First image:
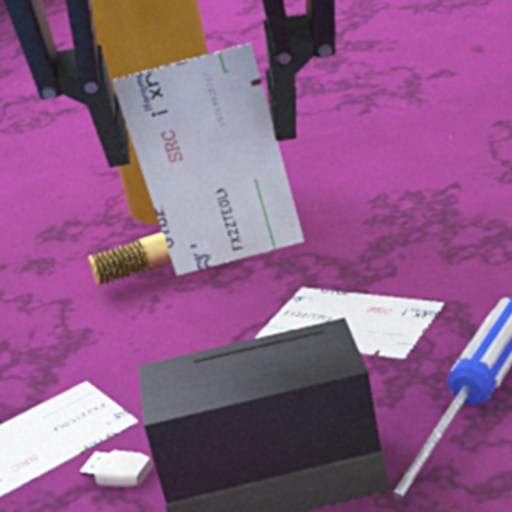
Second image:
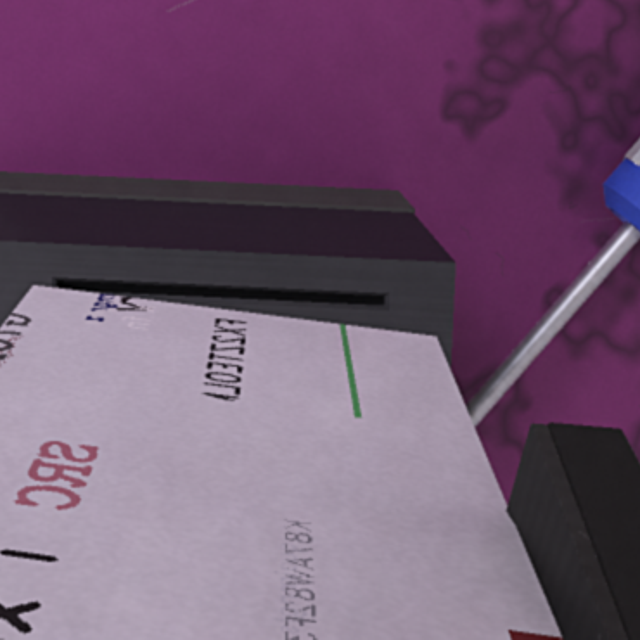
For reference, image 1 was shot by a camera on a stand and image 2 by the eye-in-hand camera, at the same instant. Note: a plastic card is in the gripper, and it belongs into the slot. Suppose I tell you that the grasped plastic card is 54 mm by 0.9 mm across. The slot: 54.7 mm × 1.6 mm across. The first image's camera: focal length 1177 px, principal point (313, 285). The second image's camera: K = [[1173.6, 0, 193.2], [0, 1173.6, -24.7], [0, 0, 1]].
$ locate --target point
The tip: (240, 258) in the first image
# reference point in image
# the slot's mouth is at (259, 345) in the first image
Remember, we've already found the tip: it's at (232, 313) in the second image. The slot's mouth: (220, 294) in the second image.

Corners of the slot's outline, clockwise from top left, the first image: (196, 359), (320, 330), (321, 332), (197, 361)
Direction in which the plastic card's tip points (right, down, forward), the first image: [0.23, 0.85, 0.48]
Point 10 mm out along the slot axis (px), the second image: (221, 312)
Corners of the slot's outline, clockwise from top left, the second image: (60, 281), (381, 296), (380, 306), (59, 291)
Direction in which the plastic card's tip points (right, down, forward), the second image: [0.07, -0.01, 1.00]
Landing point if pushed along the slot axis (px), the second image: (225, 245)
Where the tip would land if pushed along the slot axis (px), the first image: (257, 336)

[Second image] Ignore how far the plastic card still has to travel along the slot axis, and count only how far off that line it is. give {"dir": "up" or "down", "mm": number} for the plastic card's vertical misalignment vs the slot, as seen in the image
{"dir": "up", "mm": 8.1}

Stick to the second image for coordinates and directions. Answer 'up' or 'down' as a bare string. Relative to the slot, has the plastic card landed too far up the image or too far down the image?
up

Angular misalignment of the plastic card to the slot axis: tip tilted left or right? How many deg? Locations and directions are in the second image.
Right, 4°

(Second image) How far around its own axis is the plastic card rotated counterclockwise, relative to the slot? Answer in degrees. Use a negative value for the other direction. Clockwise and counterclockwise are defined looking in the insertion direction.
-3

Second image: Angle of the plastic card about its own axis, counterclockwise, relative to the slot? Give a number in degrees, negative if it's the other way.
-3

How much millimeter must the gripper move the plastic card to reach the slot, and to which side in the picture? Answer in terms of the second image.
0.9 mm to the left

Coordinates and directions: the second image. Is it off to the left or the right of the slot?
right
